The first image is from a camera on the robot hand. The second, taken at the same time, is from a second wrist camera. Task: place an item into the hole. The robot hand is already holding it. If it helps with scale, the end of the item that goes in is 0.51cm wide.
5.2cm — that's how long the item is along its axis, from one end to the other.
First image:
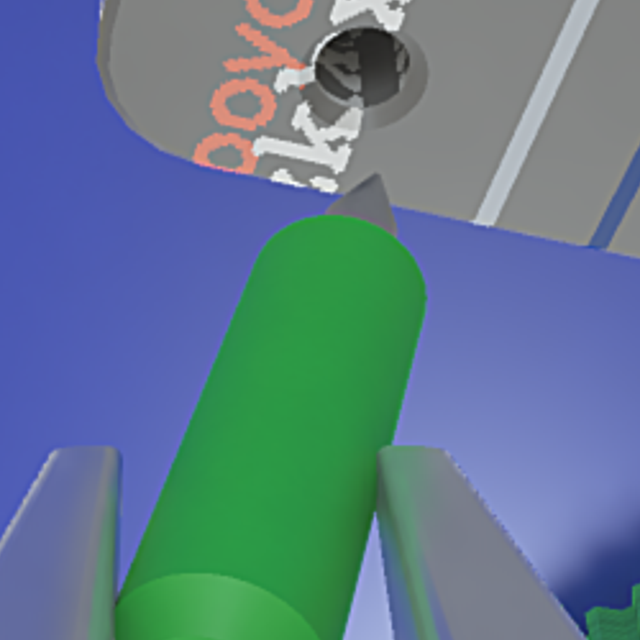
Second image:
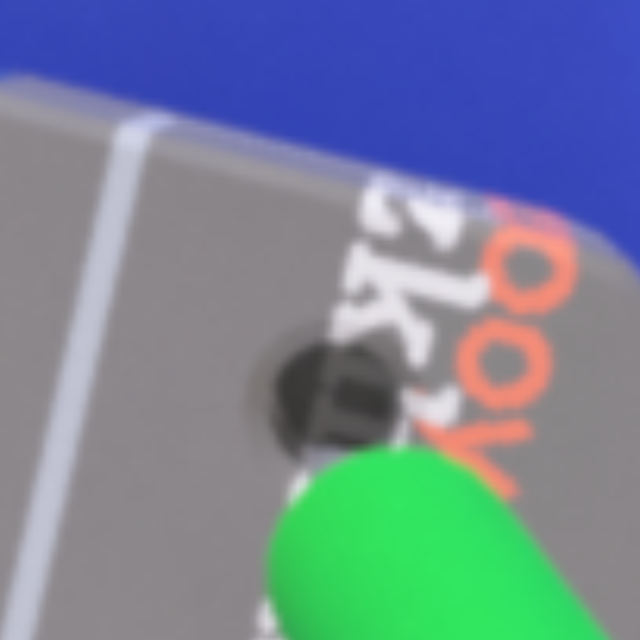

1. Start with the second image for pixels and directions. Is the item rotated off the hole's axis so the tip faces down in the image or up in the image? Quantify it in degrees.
up, 9°

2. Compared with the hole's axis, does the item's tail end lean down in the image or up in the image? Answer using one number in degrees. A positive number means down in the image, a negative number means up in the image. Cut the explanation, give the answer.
9

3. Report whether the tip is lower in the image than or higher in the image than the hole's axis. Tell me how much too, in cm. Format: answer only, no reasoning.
lower, 0.04 cm

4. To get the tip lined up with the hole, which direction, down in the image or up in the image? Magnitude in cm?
up, 0.04 cm

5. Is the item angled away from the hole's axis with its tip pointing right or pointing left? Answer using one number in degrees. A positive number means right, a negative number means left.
-13
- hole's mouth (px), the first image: (363, 77)
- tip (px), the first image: (376, 178)
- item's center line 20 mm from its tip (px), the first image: (326, 329)
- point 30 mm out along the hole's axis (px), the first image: (391, 356)
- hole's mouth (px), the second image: (334, 411)
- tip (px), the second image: (323, 455)
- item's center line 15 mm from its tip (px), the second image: (389, 564)
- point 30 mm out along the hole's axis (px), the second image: (310, 509)
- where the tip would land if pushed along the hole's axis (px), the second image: (332, 419)
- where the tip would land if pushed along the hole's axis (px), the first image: (365, 72)
